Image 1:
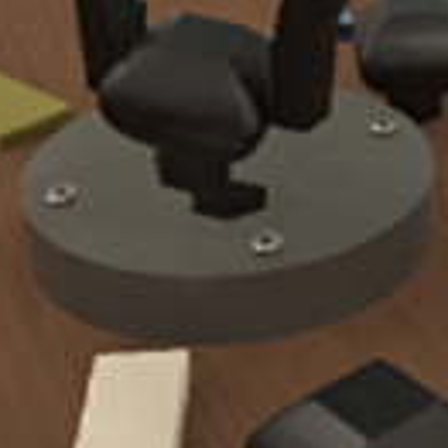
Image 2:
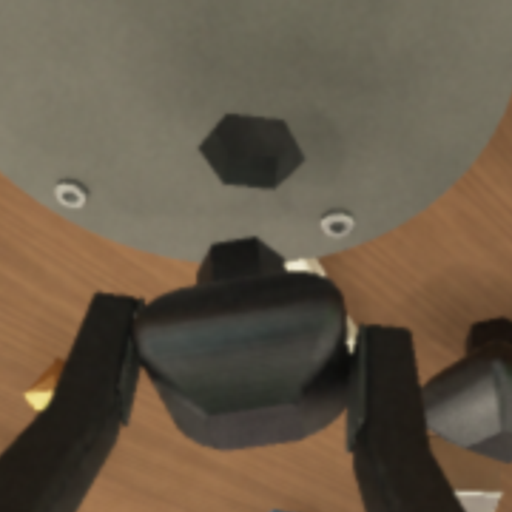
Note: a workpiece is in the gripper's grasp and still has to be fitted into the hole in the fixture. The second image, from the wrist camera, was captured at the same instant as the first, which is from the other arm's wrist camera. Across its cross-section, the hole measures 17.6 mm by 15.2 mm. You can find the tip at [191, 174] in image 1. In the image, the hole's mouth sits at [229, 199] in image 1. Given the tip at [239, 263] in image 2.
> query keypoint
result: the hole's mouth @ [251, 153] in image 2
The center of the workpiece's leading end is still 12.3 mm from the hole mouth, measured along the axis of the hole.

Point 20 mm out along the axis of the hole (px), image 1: [223, 110]
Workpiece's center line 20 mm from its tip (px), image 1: [201, 82]
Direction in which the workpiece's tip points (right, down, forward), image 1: [-0.18, 0.89, 0.43]
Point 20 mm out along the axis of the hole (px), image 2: [238, 250]
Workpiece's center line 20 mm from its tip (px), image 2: [250, 367]
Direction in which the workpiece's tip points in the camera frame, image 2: [-0.07, -0.84, 0.54]
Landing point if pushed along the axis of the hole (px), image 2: [247, 208]
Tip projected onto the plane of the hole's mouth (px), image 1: [195, 230]

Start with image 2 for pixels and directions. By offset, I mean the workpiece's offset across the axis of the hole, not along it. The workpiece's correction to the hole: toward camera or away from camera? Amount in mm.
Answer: Toward camera, 12.8 mm.

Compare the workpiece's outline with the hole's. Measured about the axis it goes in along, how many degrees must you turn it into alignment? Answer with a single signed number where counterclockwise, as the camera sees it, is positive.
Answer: -13 degrees

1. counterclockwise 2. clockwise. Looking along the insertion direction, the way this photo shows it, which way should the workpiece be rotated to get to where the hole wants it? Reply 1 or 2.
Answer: 2

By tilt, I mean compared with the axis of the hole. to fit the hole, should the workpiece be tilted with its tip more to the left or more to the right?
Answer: right

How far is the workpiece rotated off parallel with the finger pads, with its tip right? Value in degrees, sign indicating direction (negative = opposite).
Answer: -10
